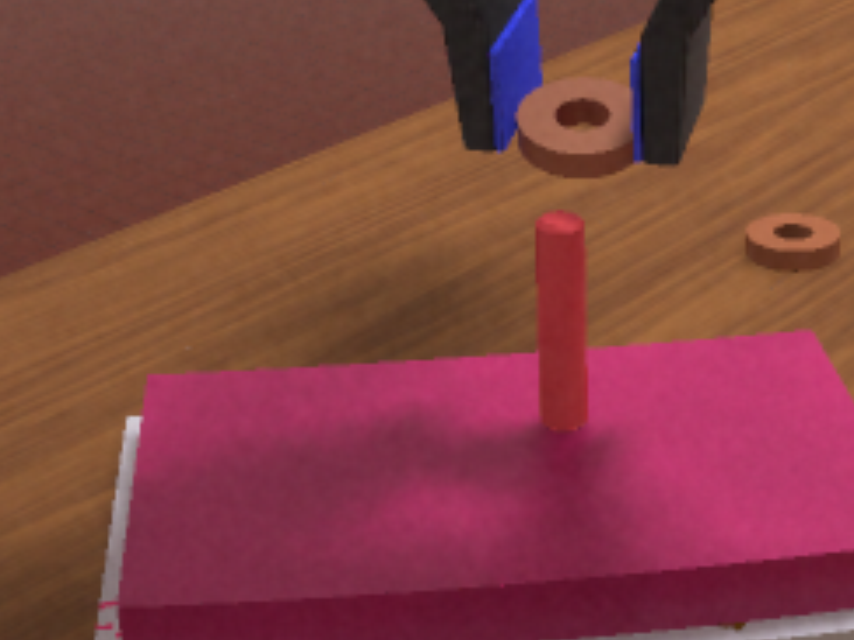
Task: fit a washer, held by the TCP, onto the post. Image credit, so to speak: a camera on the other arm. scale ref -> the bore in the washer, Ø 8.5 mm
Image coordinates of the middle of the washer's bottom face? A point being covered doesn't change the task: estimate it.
[582, 140]
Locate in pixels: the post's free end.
[559, 217]
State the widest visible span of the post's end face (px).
37
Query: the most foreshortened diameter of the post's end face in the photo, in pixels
14
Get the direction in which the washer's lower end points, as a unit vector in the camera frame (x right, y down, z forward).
[0.00, 0.86, 0.51]
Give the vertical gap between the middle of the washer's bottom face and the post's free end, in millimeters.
11
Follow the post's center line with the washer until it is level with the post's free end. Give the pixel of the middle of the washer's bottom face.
[583, 209]
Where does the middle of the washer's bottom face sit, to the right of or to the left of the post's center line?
right
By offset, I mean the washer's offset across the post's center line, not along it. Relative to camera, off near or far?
Far
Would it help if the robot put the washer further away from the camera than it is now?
No
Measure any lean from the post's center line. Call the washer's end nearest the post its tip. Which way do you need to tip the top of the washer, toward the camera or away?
away
